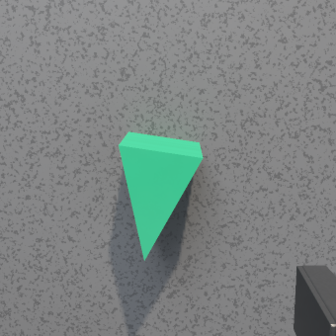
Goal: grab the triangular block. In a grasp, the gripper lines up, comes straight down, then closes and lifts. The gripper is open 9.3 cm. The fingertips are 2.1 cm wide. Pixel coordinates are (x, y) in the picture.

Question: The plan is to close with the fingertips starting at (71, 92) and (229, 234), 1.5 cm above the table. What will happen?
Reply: It's held firmly, and lifts cleanly.
